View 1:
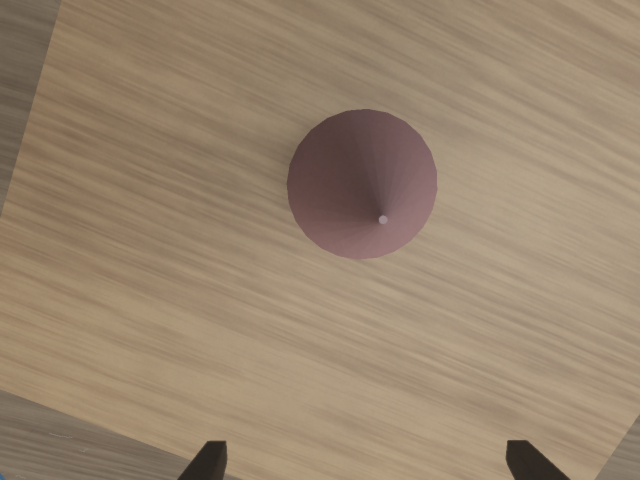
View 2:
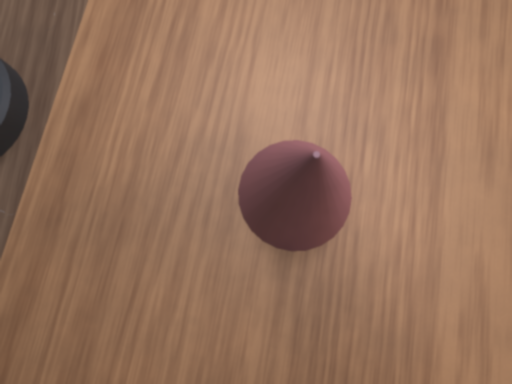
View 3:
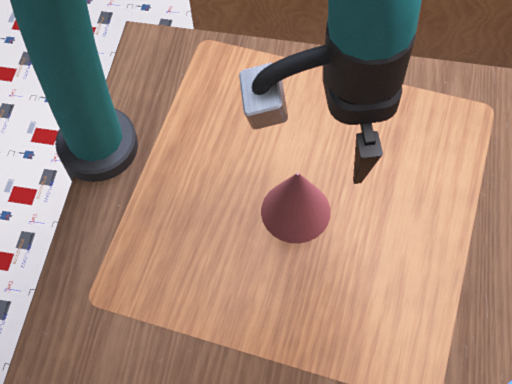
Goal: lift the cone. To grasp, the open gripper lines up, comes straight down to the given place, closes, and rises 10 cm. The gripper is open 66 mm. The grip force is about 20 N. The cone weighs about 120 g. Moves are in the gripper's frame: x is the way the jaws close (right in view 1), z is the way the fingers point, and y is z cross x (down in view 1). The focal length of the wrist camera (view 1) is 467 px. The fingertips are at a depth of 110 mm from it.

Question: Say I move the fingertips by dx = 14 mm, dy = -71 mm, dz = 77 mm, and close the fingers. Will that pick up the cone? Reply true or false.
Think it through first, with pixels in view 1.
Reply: Open fingertips: (298, 135) and (481, 134)
Their height above the table: 61 mm
Way in: clear.
Between the pads: nothing. They close 12 mm to the side of it.
Answer: false

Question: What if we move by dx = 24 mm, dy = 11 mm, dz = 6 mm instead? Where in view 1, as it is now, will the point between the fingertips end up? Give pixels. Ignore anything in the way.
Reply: (456, 469)
